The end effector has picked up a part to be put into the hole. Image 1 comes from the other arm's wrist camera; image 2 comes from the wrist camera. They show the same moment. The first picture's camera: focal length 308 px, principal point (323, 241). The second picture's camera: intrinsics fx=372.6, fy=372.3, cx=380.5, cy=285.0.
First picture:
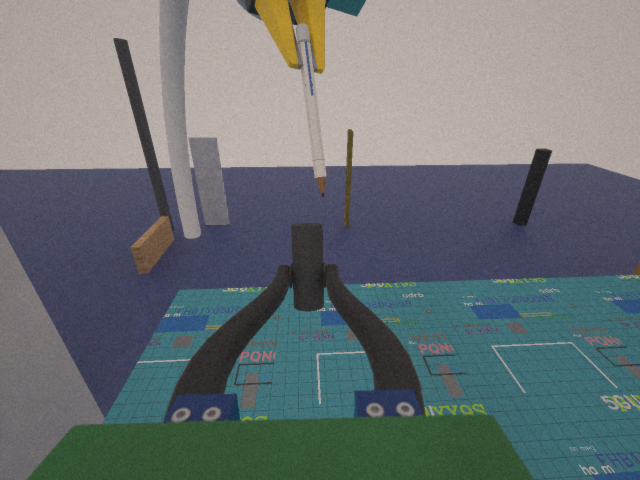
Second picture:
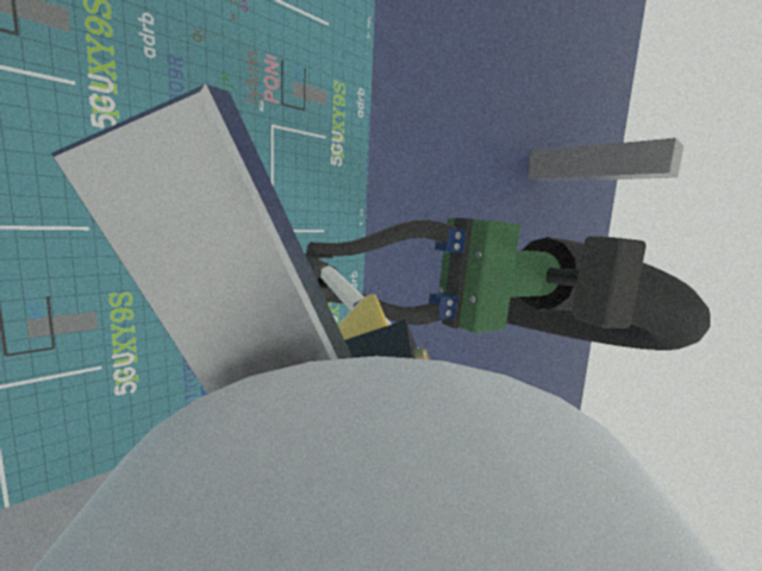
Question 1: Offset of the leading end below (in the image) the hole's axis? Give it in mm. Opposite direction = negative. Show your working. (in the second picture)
Leading end at (321, 266), hole at (324, 281)
Gap along the axis ≈ 15.3 mm
Pushed straight in, it lands at (314, 262)
Its miss has a component of 19.9 px toward the top of the picture
Scale that way ≈ 1.86 px/mm
Offset = 19.9 / 1.86 = 10.7 mm
Final answer: -10.7
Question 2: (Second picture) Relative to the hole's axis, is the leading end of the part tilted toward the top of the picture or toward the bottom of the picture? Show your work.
Leading end at (321, 266)
50 mm back along its center line: (353, 300)
If it were straight, that would be at (354, 285)
The difference has a component of 14.2 px toward the bottom of the picture
At about 2.64 px/mm, that's 14.2 / 2.64 = 5.4 mm
Its rear end leans asin(5.4 / 50) = 6° that way, so its leading end points toward the top of the picture
Final answer: Up
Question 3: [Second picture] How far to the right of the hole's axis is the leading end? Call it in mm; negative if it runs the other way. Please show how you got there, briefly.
Leading end at (321, 266), hole at (324, 281)
Gap along the axis ≈ 15.3 mm
Pushed straight in, it lands at (314, 262)
Its miss has a component of 9.4 px to the left
Scale that way ≈ 1.86 px/mm
Offset = 9.4 / 1.86 = 5.1 mm
Final answer: -5.1
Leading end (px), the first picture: (323, 197)
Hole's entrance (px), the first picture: (306, 224)
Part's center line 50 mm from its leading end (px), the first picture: (312, 112)
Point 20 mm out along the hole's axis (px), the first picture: (306, 190)
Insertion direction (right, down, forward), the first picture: [0.02, 0.99, 0.14]
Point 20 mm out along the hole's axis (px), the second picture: (334, 288)
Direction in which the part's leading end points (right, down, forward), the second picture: [-0.38, -0.29, 0.88]
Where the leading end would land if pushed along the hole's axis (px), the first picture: (323, 223)
